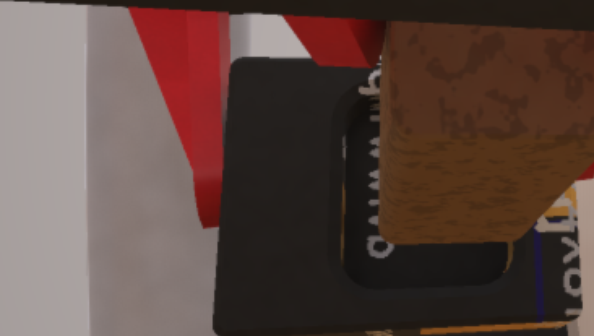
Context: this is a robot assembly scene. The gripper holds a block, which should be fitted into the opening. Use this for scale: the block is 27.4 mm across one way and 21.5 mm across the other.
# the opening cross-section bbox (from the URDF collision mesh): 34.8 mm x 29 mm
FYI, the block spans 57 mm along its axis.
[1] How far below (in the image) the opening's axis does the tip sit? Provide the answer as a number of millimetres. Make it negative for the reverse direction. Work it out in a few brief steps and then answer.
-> Tip at (452, 152), opening at (429, 184)
Gap along the axis ≈ 22.6 mm
Pushed straight in, it lands at (445, 187)
Its miss has a component of 2.2 px down in the image
Scale that way ≈ 5.62 px/mm
Offset = 2.2 / 5.62 = 0.4 mm
Answer: 0.4
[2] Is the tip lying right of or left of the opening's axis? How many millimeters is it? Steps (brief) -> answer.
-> Tip at (452, 152), opening at (429, 184)
Gap along the axis ≈ 22.6 mm
Pushed straight in, it lands at (445, 187)
Its miss has a component of 16.5 px right
Scale that way ≈ 5.86 px/mm
Offset = 16.5 / 5.86 = 2.8 mm
Answer: 2.8 mm right
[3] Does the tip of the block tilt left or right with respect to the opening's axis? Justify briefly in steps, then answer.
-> Tip at (452, 152)
30 mm back along its center line: (476, 89)
If it were straight, that would be at (467, 86)
The difference has a component of 8.9 px right
At about 8.38 px/mm, that's 8.9 / 8.38 = 1.1 mm
Its tail end leans asin(1.1 / 30) = 2° that way, so its tip points left
Answer: Left
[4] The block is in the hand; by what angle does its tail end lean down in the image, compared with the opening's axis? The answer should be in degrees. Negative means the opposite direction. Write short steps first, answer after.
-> Tip at (452, 152)
30 mm back along its center line: (476, 89)
If it were straight, that would be at (467, 86)
The difference has a component of 2.7 px down in the image
At about 7.8 px/mm, that's 2.7 / 7.8 = 0.3 mm
Its tail end leans asin(0.3 / 30) = 1° that way, so its tip points up in the image
Answer: 1
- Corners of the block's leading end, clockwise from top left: (380, 65), (520, 69), (526, 241), (378, 245)
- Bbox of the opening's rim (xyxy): [339, 89, 515, 289]
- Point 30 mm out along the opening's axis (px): (436, 135)
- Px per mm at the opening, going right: 5.9
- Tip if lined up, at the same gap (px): (434, 149)
